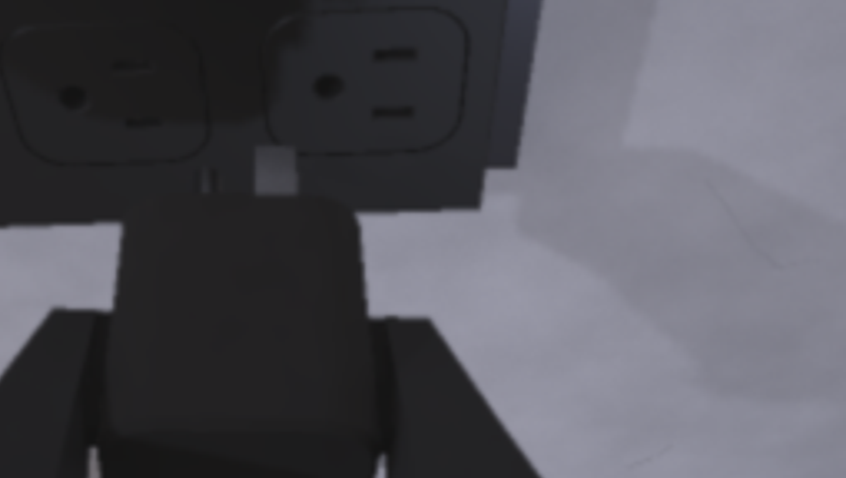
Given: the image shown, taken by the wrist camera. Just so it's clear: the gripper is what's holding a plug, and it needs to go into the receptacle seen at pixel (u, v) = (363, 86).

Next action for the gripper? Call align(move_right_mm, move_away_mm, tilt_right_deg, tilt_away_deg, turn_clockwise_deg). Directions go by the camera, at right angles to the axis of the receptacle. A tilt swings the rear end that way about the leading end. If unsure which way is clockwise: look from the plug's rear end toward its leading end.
align(20.7, -4.5, 0, 0, -5)
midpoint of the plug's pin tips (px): (241, 176)
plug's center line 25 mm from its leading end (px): (240, 296)
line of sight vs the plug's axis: 45°
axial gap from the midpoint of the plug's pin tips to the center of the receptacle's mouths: 1.6 cm
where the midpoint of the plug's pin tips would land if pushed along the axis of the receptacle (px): (243, 111)
